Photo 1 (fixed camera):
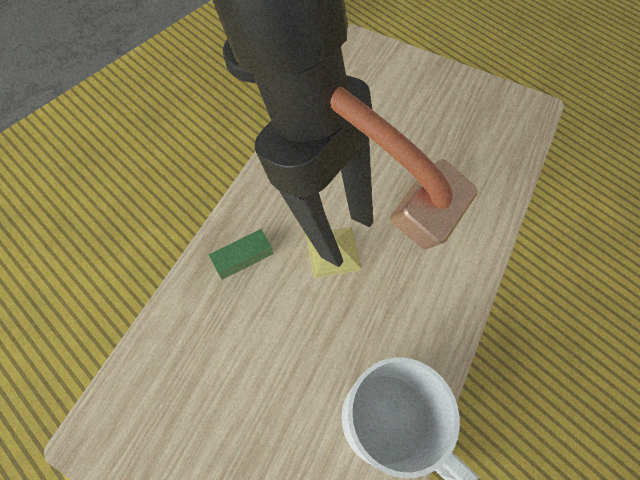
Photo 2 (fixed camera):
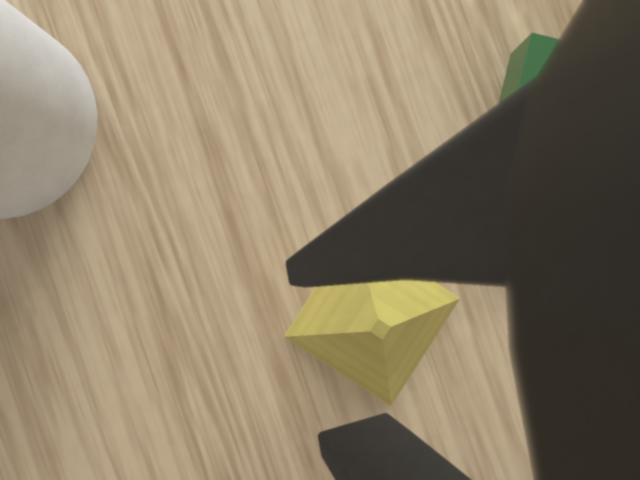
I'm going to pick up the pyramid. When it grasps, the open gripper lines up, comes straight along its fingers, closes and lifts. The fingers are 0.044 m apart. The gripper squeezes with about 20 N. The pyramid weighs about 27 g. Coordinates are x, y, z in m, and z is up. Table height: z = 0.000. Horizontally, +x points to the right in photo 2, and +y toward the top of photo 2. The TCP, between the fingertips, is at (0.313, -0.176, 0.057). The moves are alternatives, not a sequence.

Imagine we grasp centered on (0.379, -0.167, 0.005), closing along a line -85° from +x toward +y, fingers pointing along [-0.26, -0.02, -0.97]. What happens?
The fingers miss it, and close on air.

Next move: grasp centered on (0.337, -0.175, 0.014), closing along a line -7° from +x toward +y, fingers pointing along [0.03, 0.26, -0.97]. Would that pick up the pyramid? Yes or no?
No

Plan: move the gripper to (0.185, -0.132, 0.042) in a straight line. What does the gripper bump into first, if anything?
The mug
